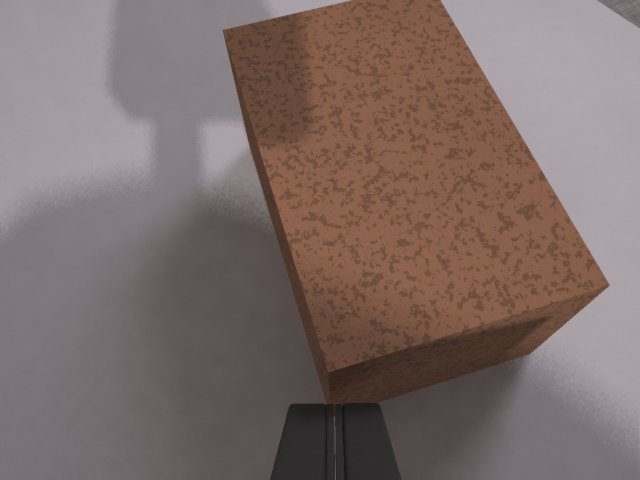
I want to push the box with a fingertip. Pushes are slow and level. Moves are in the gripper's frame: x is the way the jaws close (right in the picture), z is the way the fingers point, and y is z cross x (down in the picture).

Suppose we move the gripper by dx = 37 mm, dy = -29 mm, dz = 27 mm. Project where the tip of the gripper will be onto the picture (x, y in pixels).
[478, 256]

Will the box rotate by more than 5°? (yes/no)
yes
